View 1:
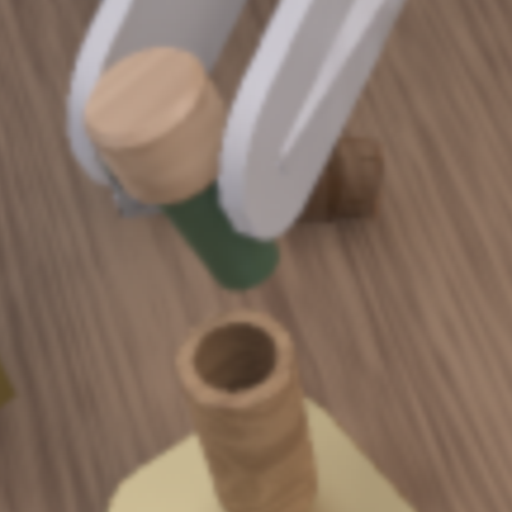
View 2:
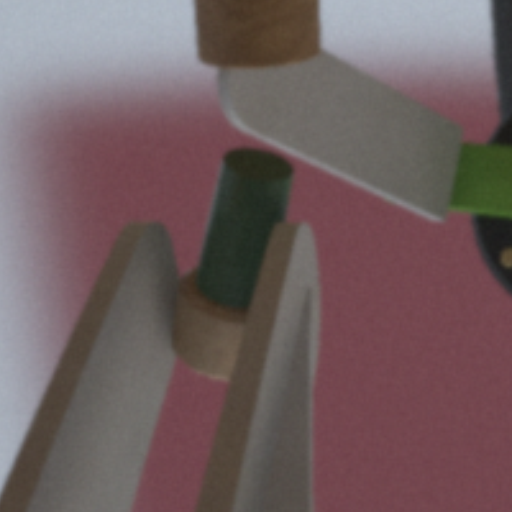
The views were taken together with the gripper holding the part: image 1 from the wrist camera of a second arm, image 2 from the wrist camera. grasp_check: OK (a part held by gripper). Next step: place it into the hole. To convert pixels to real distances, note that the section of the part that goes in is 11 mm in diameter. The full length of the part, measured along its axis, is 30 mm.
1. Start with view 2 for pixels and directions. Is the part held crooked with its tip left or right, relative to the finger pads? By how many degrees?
Right, 15.7 deg
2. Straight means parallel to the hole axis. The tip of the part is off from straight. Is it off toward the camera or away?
toward
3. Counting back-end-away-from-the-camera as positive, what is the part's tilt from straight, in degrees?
8.2 degrees
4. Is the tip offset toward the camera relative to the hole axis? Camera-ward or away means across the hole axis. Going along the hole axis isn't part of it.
Yes
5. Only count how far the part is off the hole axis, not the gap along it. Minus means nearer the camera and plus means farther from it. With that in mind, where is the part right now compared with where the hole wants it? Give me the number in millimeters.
-6 mm
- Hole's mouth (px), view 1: x=235, y=356
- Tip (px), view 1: x=246, y=262
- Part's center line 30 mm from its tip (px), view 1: x=138, y=91
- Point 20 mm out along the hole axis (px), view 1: x=211, y=262
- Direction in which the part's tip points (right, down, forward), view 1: [0.31, 0.46, 0.83]
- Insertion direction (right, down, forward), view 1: [0.04, 0.45, 0.89]
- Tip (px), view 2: x=258, y=163
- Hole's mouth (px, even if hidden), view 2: x=259, y=55
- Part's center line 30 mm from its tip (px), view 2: x=223, y=351
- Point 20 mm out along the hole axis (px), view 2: x=268, y=198
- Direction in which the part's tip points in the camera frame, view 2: [0.27, -0.88, -0.38]
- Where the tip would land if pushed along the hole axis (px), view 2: x=252, y=66
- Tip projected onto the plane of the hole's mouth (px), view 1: x=259, y=323
